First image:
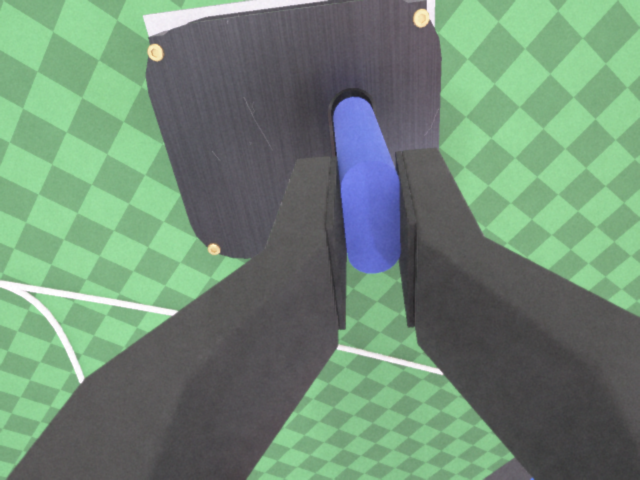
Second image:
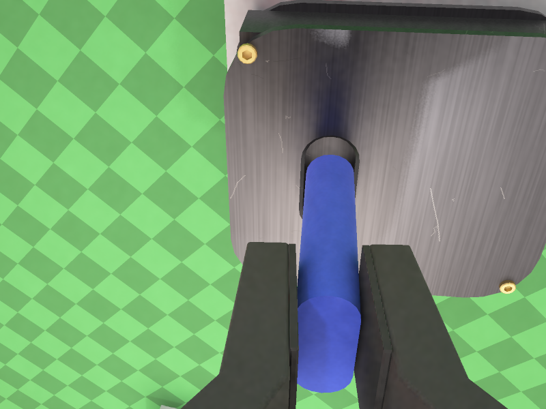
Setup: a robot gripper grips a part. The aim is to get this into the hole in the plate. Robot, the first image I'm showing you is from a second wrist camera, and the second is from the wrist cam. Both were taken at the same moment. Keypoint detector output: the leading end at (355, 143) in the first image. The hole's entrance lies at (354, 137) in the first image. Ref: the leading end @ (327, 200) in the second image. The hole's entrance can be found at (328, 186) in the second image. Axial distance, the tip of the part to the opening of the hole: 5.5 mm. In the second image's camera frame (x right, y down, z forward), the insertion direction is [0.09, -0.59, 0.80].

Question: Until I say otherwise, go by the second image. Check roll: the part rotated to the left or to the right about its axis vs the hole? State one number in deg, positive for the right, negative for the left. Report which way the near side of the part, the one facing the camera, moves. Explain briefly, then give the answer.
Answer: Across its leading end, its midline runs from (304, 199) to (351, 202)
Matched to the hole, that would run from (304, 199) to (351, 202)
So it's rolled about 0°
So: 0

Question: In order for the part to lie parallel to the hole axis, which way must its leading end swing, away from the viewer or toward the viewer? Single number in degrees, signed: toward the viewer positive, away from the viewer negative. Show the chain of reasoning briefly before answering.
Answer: If it were straight, the part would be seen about 36° from end-on
It's seen about 35° from end-on
Its back end leans 36 - 35 = 1° toward the viewer, so its leading end points away from the viewer
So: 1
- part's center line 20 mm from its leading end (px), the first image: (361, 172)
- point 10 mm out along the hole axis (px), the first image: (356, 150)
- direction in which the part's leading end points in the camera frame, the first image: [-0.01, -0.54, 0.84]
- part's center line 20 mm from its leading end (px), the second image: (326, 258)
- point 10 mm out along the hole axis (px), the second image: (327, 211)
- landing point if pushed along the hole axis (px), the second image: (328, 187)
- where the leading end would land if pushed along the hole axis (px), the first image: (353, 136)
